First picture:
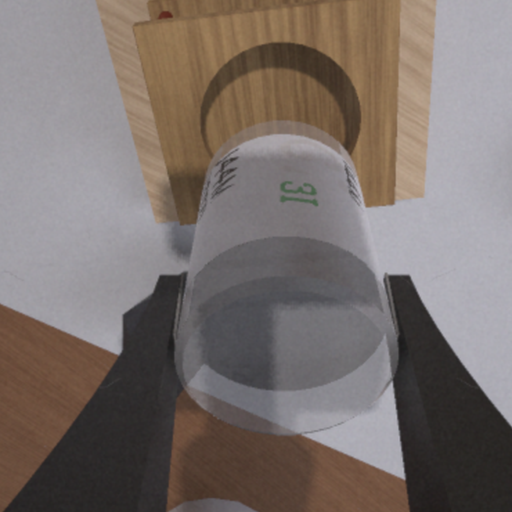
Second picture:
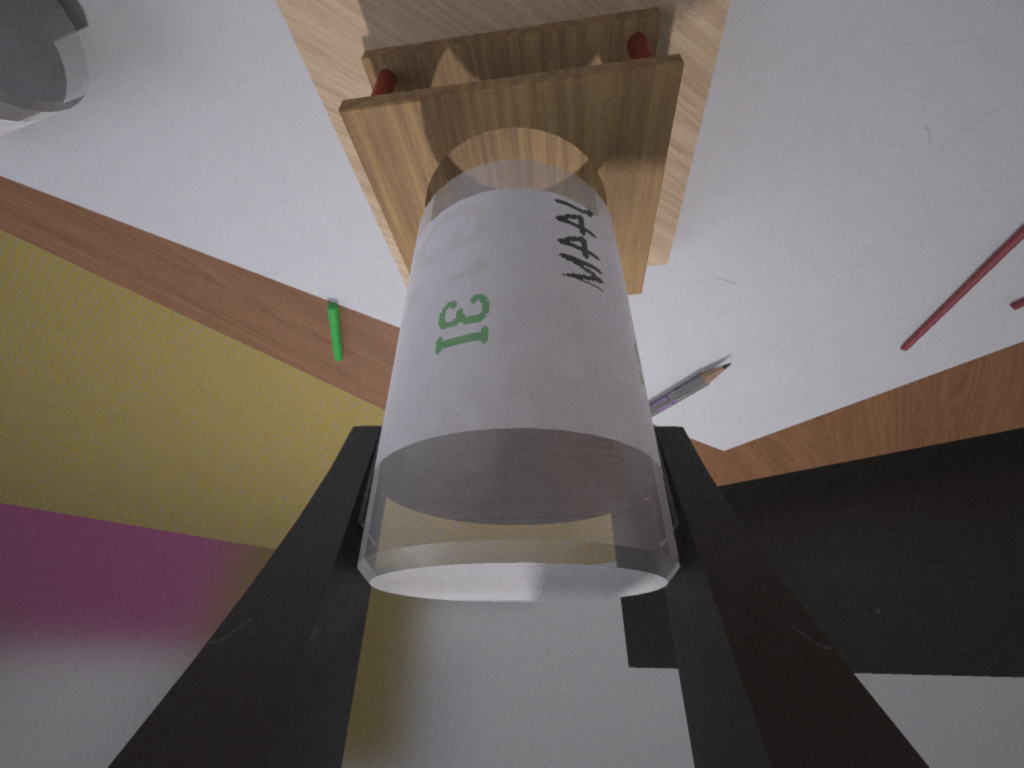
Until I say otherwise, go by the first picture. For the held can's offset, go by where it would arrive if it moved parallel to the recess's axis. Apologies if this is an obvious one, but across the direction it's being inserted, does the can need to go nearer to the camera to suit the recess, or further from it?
nearer

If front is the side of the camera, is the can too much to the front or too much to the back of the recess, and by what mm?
Too much to the back, 10.5 mm.

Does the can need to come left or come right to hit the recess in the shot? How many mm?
Right, 0.7 mm

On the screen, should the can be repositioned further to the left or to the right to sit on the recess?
It should be repositioned further to the right.
